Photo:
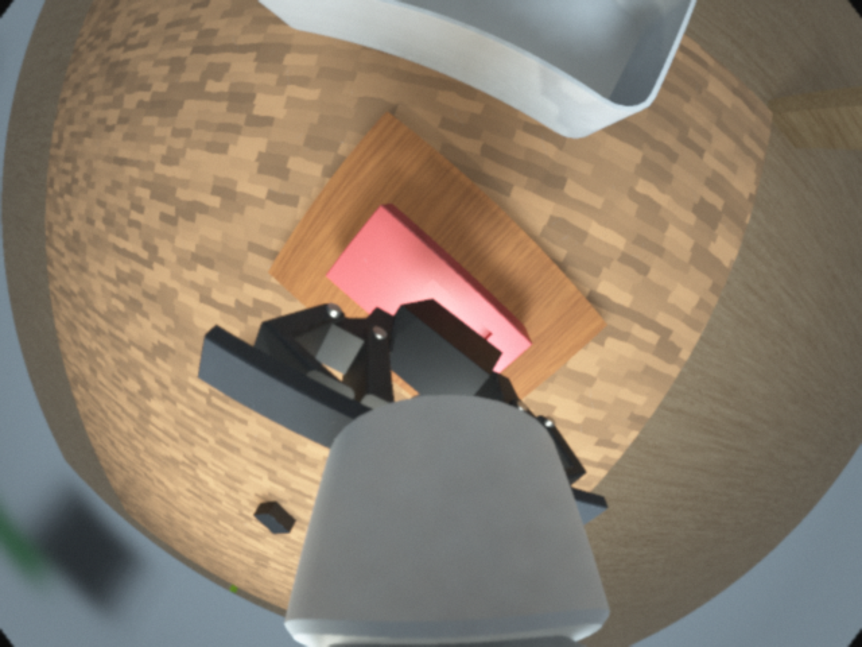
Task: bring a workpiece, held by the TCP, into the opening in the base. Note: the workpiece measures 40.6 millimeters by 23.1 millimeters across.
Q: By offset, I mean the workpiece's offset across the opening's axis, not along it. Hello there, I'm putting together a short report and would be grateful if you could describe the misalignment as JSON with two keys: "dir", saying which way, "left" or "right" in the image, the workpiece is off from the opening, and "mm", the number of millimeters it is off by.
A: {"dir": "right", "mm": 5.2}
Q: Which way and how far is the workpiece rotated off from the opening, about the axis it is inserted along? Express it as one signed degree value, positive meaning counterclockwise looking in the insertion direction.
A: +9.6°
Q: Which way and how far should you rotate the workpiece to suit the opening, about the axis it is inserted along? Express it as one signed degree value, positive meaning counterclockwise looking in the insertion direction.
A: -9.6°
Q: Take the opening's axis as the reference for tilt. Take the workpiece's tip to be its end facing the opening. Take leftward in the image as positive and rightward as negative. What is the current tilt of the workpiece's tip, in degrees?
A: -14.9°
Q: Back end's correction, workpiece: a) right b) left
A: a
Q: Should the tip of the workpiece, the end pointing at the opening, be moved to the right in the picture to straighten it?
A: No
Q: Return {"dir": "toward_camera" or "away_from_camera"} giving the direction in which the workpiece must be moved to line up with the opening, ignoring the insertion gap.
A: {"dir": "away_from_camera"}
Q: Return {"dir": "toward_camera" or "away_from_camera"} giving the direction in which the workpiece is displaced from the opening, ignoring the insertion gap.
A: {"dir": "toward_camera"}
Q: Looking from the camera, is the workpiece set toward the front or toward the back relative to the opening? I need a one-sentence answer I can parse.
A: It is set toward the front.
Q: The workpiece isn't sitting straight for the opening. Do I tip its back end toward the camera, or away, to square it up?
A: Away
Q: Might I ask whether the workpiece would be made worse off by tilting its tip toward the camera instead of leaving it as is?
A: No
